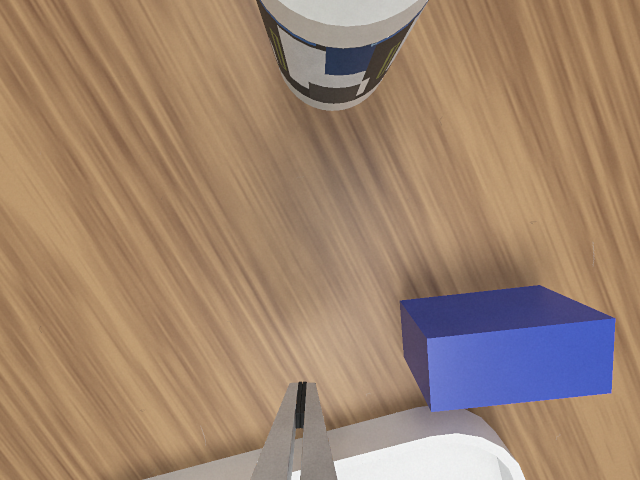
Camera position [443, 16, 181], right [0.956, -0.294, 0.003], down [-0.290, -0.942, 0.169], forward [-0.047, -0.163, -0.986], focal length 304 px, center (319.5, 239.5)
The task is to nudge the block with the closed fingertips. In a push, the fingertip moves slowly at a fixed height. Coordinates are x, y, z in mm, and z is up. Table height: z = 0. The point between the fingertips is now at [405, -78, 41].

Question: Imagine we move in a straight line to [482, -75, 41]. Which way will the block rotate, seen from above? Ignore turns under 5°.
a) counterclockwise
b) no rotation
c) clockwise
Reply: c

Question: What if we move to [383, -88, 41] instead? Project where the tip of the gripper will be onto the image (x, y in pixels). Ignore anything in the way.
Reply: [268, 415]

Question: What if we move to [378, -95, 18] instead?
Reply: [270, 399]

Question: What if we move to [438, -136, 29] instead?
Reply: [389, 444]

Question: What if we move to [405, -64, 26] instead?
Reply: [296, 347]
